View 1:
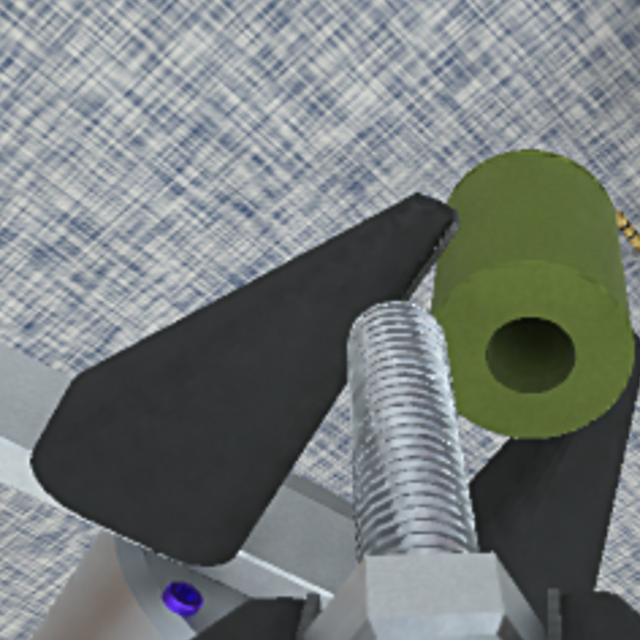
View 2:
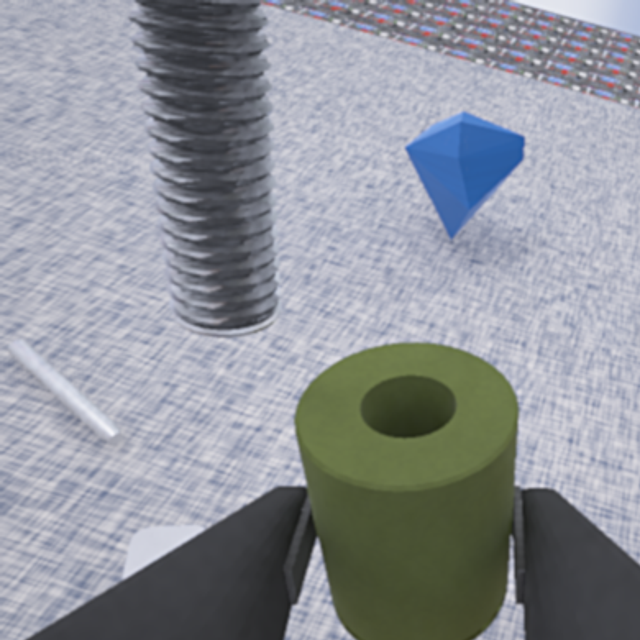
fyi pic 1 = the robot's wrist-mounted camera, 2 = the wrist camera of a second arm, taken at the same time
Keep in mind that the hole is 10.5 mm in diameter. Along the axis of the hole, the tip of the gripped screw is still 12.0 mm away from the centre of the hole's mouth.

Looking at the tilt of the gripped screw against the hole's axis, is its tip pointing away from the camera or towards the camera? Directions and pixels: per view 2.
towards
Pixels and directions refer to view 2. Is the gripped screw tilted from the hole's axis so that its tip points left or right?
left
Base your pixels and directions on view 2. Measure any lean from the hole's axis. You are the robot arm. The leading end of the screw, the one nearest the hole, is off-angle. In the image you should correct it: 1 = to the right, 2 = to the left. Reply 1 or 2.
1
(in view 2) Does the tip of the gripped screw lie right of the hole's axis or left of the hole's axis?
left
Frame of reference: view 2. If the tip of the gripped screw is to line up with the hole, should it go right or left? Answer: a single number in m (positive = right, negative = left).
0.016
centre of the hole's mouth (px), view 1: [530, 356]
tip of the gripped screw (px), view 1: [396, 341]
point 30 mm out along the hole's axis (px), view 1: [531, 522]
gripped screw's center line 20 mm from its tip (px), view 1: [407, 457]
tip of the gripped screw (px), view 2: [227, 313]
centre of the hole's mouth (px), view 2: [408, 405]
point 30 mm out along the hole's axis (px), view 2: [388, 130]
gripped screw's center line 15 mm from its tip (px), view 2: [213, 158]
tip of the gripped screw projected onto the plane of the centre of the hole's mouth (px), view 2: [252, 406]
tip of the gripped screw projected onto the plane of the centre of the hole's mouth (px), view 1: [406, 284]
